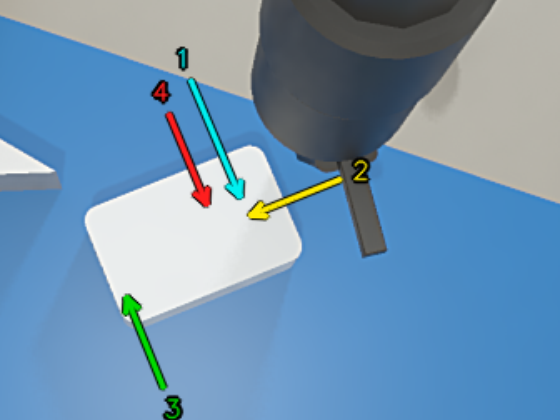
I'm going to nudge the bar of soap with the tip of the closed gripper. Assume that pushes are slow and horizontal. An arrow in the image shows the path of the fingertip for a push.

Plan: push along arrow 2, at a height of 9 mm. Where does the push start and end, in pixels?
From (339, 179) to (251, 215)

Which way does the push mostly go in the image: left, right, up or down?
left

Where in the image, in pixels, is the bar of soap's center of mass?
(192, 238)

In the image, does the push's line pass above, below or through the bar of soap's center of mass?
Through it

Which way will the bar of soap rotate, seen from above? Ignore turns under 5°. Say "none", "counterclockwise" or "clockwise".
none
